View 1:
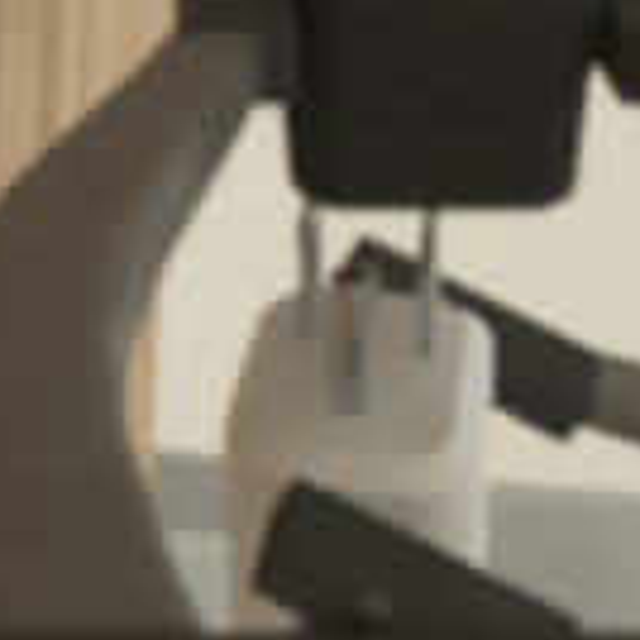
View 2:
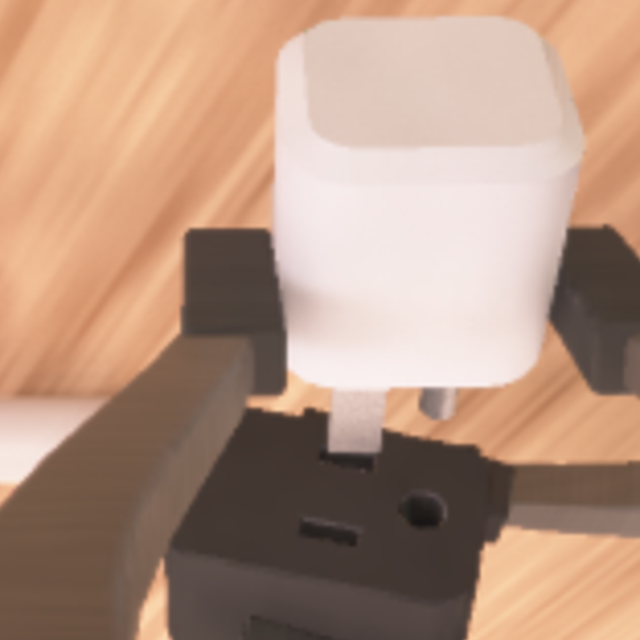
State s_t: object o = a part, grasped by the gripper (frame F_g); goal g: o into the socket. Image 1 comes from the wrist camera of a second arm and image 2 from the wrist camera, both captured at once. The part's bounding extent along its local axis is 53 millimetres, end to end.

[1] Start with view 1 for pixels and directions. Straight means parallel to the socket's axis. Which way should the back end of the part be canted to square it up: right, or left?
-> It should be canted left.
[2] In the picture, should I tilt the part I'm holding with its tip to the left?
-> No
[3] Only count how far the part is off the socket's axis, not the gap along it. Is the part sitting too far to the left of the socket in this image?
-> Yes
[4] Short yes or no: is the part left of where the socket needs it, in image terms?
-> Yes
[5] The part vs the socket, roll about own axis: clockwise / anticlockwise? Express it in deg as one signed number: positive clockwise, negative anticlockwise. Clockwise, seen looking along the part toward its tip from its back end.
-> -14.4
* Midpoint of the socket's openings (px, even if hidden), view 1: [412, 128]
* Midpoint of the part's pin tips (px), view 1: [361, 237]
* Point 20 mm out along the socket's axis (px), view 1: [399, 289]
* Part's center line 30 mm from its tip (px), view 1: [361, 457]
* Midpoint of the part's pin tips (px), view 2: [390, 408]
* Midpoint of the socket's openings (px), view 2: [377, 501]
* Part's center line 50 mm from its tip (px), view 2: [425, 99]
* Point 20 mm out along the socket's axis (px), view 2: [389, 397]
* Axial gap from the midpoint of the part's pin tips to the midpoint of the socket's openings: 13.3 mm
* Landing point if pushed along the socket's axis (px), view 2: [382, 476]
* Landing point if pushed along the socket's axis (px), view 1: [368, 128]
